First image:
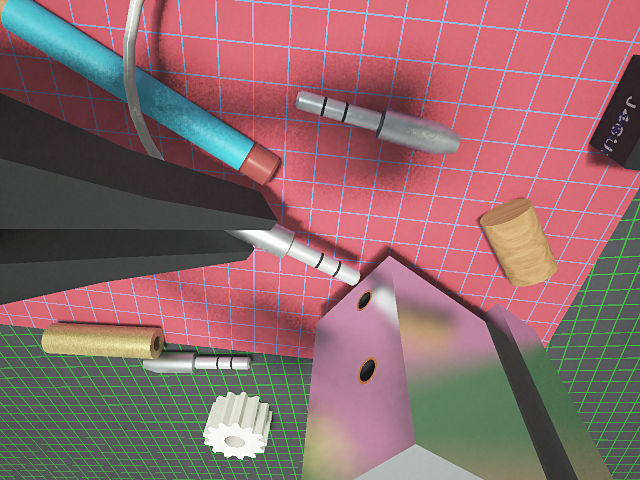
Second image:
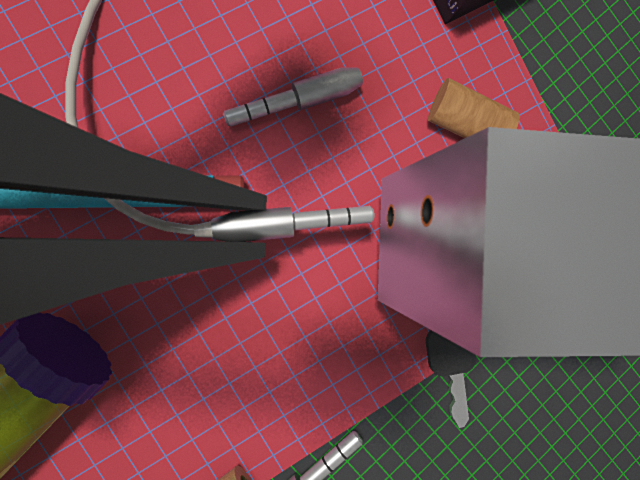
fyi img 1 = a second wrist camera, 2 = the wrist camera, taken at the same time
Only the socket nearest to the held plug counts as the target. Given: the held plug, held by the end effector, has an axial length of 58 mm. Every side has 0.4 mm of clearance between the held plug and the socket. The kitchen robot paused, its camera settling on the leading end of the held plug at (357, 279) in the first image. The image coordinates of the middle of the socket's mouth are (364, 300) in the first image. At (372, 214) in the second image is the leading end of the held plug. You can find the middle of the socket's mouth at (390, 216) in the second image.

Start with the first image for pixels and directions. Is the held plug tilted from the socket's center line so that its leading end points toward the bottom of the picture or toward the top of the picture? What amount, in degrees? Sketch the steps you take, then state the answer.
Leading end at (357, 279)
30 mm back along its center line: (287, 245)
If it were straight, that would be at (293, 237)
The difference has a component of 9.5 px toward the bottom of the picture
At about 2.74 px/mm, that's 9.5 / 2.74 = 3.5 mm
Its back end leans asin(3.5 / 30) = 7° that way, so its leading end points toward the top of the picture
Answer: Up, 7°
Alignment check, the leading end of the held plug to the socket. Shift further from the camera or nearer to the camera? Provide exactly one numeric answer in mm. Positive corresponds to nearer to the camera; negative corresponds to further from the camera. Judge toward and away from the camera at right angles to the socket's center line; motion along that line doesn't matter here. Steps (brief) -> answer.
The first image: leading end at (357, 279), socket at (364, 300)
The second image: leading end at (372, 214), socket at (390, 216)
Let g be the gap along the axis, d the offset away from the first image's camera, and s the offset downward in the first image
s ≈ -5.3 mm
In the first image it looks 6.6 mm out along the axis: 0.89 g + 0.45 d + 0.01 s = 6.6
In the second image it looks -0.6 mm across the axis (down is positive): 0.59 d + 0.81 s = -0.6
Solving: g = 4.3 mm, d = 6.3 mm
Answer: 6.3
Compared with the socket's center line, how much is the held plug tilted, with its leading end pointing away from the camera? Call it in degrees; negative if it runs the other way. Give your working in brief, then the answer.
If it were straight, the held plug would be seen about 66° from end-on
It's seen about 70° from end-on
Its back end leans 70 - 66 = 4° further from the camera, so its leading end points nearer to the camera
Answer: -4
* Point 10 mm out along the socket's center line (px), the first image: (343, 287)
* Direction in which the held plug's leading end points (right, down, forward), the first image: [0.87, 0.44, 0.22]
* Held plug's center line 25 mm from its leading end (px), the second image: (305, 220)
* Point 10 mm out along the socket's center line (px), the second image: (362, 215)
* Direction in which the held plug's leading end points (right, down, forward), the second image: [0.98, -0.10, 0.15]
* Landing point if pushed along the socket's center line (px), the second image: (383, 214)
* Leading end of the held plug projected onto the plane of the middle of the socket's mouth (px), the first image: (365, 284)
